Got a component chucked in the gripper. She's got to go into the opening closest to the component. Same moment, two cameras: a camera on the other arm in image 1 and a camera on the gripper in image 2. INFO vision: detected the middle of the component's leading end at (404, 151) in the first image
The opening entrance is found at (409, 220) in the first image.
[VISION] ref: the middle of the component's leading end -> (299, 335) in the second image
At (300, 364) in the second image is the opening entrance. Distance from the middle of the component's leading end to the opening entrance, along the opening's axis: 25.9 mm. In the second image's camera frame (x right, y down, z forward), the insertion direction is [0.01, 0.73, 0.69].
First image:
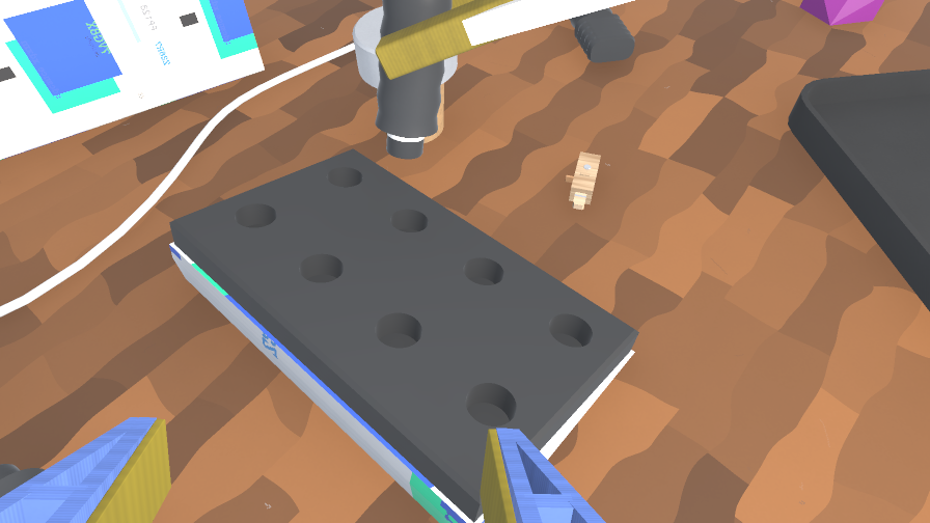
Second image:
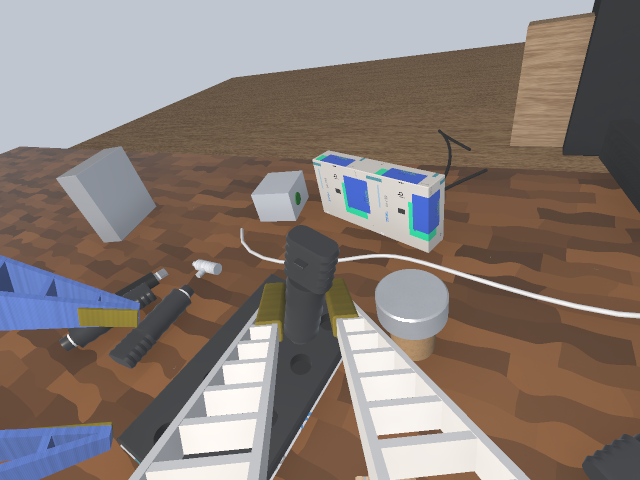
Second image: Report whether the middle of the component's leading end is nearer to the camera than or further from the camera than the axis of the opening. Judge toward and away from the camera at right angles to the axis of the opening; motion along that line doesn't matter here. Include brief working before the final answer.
The second image: tip at (299, 335), opening at (300, 364)
The first image: tip at (404, 151), opening at (409, 220)
Let g be the gap along the axis, d the offset away from the second image's camera, and s the offset to the right in the second image
s ≈ 1.0 mm
In the second image it looks 14.5 mm out along the axis: 0.44 g + 0.9 d = 14.5
In the first image it looks 21.3 mm out along the axis: 0.79 g + 0.03 d + 0.61 s = 21.3
Solving: g = 26.1 mm, d = 3.4 mm
Final answer: Further
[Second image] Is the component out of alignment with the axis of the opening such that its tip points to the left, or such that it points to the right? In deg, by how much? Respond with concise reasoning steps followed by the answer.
Tip at (299, 335)
50 mm back along its center line: (308, 274)
If it were straight, that would be at (293, 275)
The difference has a component of 14.6 px to the right
At about 2.28 px/mm, that's 14.6 / 2.28 = 6.4 mm
Its rear end leans asin(6.4 / 50) = 7° that way, so its tip points to the left
Final answer: 7° left
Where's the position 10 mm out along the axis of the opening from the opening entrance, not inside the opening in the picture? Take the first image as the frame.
(411, 196)
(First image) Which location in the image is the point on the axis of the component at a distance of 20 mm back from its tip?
(409, 88)
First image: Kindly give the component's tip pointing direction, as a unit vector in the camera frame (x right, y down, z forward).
[-0.14, 0.83, 0.55]
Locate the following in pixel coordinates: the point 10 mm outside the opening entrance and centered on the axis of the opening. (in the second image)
(300, 355)
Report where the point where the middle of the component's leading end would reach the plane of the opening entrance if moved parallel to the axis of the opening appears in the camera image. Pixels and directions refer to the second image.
(302, 358)
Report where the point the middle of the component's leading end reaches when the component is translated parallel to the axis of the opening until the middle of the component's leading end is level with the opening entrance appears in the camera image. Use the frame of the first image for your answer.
(399, 217)
